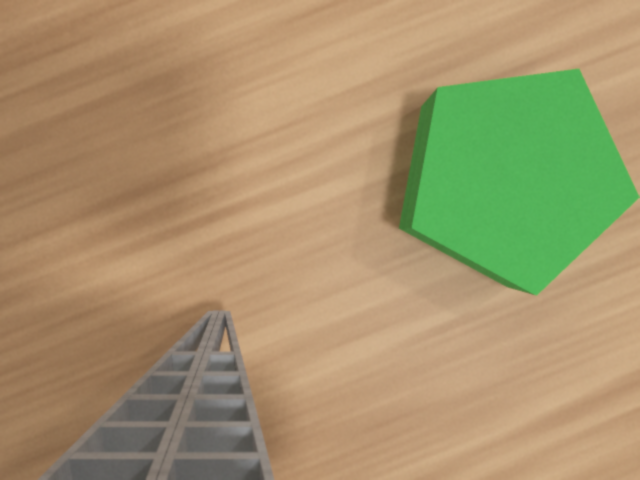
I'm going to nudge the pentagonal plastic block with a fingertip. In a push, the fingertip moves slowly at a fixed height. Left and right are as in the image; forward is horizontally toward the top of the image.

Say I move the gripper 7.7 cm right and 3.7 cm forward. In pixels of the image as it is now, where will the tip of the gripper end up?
(496, 185)

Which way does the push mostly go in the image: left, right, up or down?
right

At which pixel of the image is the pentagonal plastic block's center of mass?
(506, 179)

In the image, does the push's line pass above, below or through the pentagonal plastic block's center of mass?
Through it

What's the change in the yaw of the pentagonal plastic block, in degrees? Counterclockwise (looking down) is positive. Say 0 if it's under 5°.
0
